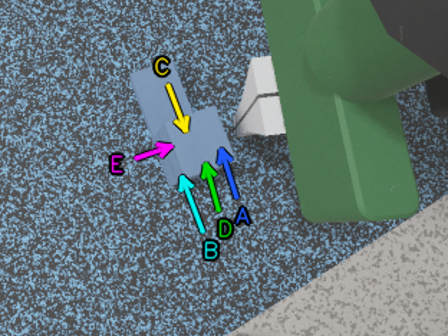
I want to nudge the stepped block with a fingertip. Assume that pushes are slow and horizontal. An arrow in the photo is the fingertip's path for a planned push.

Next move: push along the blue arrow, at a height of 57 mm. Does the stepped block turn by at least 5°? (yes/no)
yes

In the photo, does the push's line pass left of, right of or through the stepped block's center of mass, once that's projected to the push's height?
Right of it

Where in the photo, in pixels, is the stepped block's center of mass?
[184, 139]
